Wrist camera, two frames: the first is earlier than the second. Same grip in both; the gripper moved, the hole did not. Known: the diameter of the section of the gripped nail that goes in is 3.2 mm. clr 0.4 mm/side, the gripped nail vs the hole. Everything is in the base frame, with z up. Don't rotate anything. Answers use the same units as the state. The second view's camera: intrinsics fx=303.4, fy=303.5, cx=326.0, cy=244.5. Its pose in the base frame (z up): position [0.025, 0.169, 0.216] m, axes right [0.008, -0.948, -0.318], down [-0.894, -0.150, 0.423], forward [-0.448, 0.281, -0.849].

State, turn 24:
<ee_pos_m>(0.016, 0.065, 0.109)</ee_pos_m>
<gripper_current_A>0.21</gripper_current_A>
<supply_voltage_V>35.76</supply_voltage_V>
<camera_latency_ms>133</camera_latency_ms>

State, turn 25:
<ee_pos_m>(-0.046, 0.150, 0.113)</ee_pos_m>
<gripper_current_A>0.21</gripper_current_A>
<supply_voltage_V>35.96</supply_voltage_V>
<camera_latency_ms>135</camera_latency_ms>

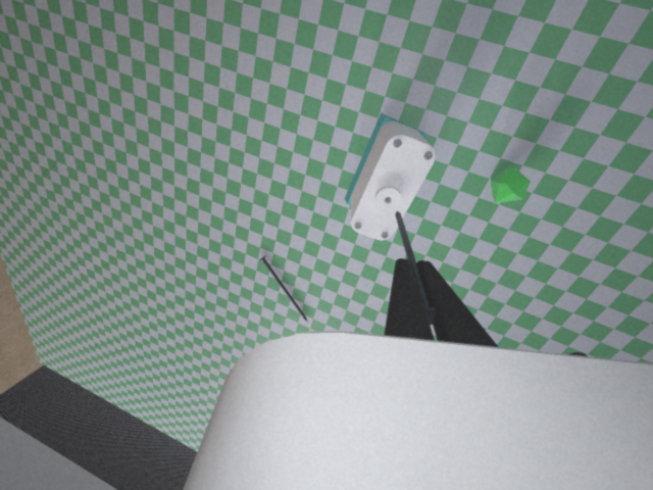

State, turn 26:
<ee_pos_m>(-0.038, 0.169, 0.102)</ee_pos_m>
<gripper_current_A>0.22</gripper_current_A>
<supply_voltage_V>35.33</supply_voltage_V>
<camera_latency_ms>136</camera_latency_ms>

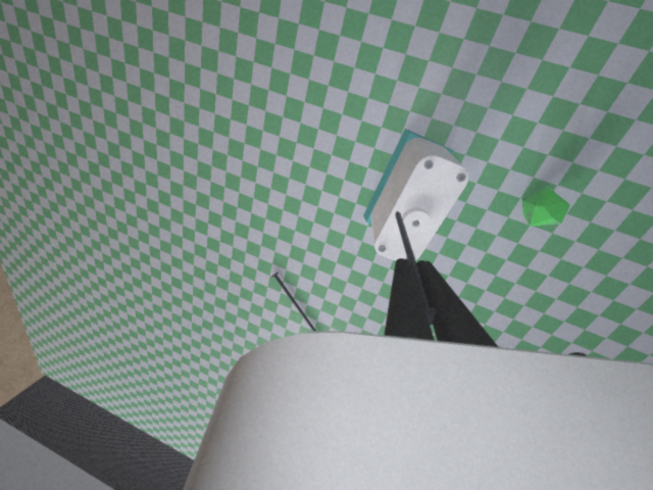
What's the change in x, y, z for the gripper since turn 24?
(-0.054, 0.104, -0.007)
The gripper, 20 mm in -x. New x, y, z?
(-0.058, 0.169, 0.102)
